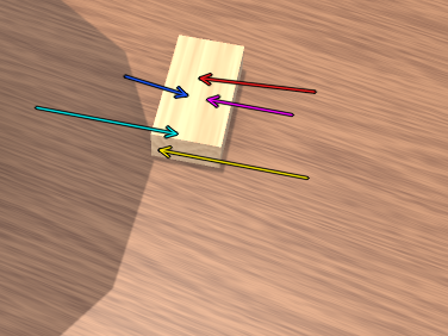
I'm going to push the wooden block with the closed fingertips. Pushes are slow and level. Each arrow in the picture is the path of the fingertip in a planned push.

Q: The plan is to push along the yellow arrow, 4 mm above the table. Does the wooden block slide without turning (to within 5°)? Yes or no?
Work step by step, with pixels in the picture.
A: The push goes from (307, 178) to (160, 150).
In the picture, it goes mostly left.
The center of mass is at (198, 99). Projected to the push's height, it's at (198, 104).
The push's line passes below the center of mass.
Pushing left, below the center of mass, turns it clockwise.
Answer: No
